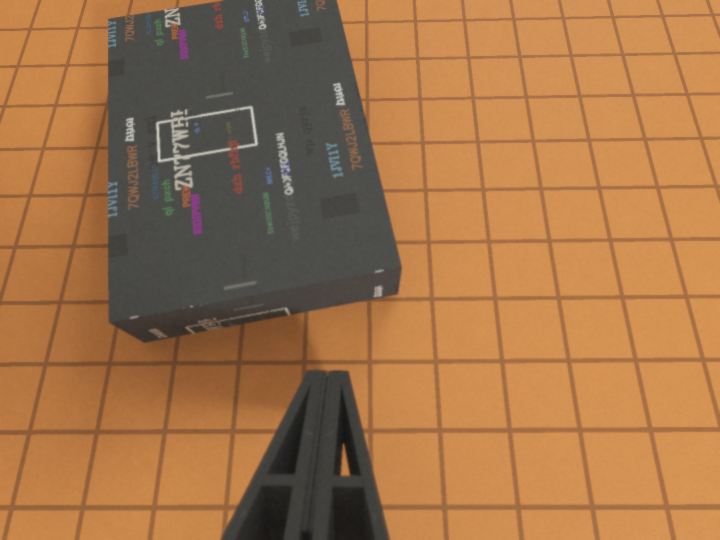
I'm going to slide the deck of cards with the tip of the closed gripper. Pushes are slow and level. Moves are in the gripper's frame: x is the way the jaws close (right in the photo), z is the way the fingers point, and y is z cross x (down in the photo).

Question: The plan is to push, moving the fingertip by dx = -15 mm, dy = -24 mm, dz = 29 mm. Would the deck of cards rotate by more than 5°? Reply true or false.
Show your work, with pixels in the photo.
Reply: The push goes from (329, 399) to (278, 250).
In the photo, it goes mostly up.
The center of mass is at (245, 149).
The push's line passes through the center of mass.
Pushing up, through the center of mass, slides it with almost no turn.
Answer: false
